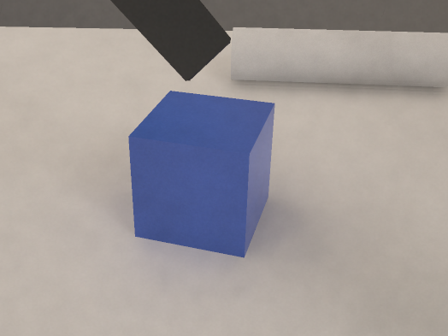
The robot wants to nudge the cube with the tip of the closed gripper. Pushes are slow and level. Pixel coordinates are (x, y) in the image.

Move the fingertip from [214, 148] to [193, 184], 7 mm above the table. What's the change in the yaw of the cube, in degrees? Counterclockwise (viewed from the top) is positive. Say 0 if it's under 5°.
34
